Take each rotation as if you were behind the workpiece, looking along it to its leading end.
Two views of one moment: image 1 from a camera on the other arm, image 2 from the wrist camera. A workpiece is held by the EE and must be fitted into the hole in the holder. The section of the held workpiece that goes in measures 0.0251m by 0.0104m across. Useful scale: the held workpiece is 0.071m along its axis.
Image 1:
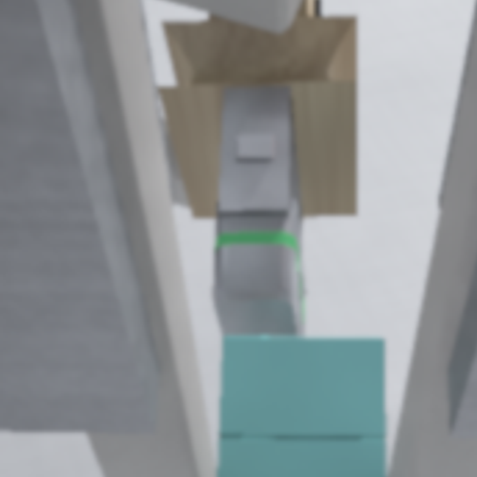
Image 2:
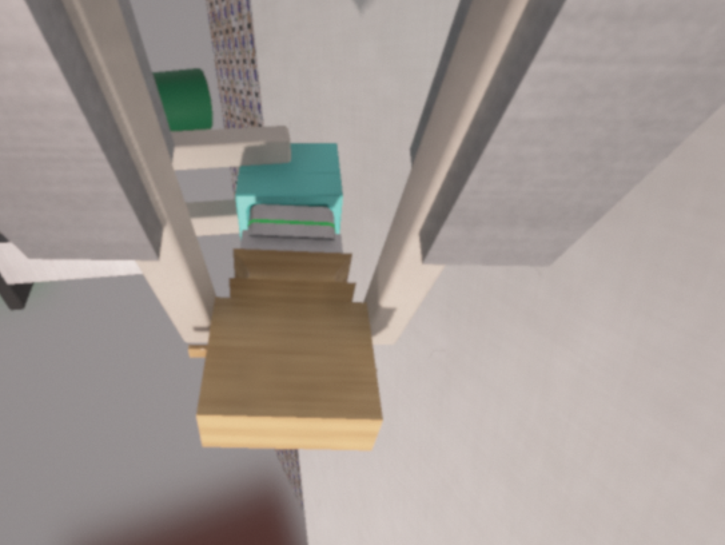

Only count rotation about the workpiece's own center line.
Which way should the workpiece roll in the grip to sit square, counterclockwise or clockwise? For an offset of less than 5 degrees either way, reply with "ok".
ok
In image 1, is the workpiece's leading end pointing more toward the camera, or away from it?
Toward
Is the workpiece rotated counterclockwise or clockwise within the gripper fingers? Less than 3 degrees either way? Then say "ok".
ok
